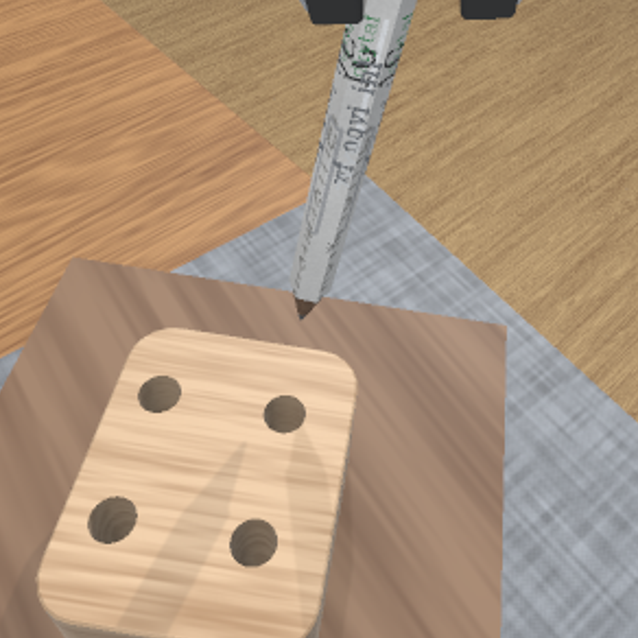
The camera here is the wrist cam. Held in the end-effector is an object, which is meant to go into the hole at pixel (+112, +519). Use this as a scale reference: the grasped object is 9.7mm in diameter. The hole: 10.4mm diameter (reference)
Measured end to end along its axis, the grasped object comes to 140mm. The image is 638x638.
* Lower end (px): (301, 318)
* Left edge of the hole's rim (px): (87, 525)
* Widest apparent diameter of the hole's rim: 53 px
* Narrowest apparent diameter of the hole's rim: 43 px
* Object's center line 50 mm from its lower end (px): (336, 182)
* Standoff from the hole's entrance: 20.6 mm
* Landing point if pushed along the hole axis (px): (300, 364)
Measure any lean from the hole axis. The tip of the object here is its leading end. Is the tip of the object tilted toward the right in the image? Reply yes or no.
no
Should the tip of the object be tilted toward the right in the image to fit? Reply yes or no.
yes
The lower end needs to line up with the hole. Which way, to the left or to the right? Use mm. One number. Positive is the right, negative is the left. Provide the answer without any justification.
-48.0
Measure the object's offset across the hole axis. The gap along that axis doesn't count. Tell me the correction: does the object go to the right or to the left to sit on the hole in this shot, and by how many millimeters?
To the left, 48.0 millimeters
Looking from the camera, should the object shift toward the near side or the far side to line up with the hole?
Near side
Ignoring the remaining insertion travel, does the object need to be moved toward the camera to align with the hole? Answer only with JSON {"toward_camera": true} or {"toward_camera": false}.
{"toward_camera": true}
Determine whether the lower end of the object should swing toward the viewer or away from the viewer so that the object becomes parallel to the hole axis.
Toward
